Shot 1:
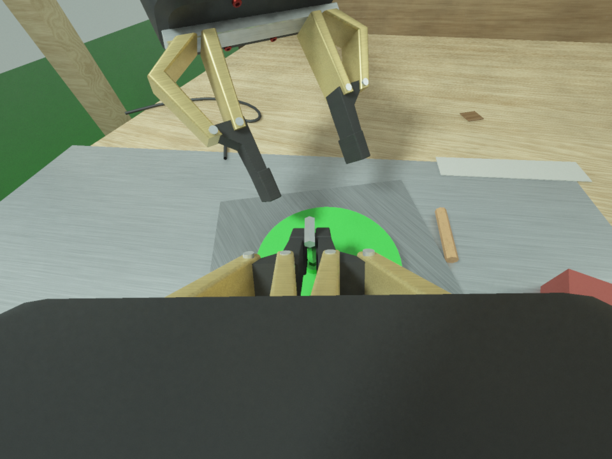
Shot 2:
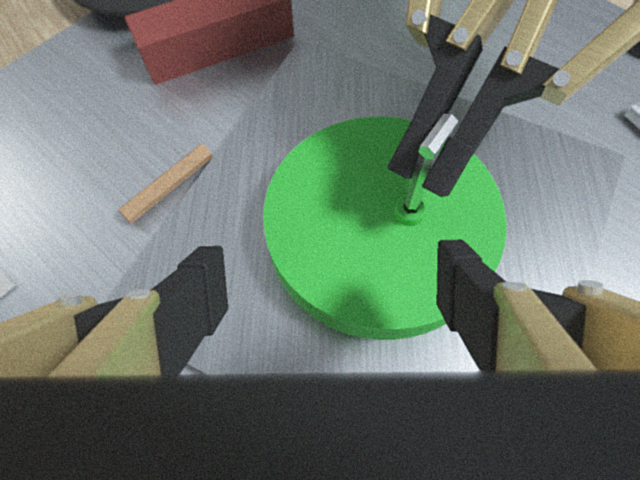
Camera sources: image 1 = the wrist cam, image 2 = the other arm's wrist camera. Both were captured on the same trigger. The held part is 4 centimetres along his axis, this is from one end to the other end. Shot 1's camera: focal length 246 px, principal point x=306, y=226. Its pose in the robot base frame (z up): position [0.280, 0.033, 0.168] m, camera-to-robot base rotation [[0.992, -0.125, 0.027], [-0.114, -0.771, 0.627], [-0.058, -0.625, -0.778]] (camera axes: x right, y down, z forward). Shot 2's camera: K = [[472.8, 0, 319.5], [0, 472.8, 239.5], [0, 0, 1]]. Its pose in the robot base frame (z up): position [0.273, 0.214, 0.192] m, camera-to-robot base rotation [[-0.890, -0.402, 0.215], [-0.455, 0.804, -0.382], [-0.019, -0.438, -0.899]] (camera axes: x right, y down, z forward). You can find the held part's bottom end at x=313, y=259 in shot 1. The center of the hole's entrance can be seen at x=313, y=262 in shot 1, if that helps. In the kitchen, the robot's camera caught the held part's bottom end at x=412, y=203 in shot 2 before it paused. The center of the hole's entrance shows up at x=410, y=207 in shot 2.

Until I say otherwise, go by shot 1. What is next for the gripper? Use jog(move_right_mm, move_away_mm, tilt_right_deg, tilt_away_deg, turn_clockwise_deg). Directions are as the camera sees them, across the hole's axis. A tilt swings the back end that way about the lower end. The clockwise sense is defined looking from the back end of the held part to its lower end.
jog(0.1, -0.2, 1, 0, -7)
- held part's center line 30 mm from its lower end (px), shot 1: x=310, y=231
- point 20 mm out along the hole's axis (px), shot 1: x=312, y=244
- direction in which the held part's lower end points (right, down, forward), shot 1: [0.07, 0.62, 0.78]
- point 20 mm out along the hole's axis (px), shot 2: x=419, y=179
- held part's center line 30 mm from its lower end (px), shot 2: x=427, y=158
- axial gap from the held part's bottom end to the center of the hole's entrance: 2.9 mm
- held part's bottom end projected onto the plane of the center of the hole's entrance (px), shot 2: x=410, y=207
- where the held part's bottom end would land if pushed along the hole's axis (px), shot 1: x=313, y=261
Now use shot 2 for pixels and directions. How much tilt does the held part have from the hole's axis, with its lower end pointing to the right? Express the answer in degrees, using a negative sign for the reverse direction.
-0.7
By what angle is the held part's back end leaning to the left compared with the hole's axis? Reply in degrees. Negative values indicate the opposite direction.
-0.7
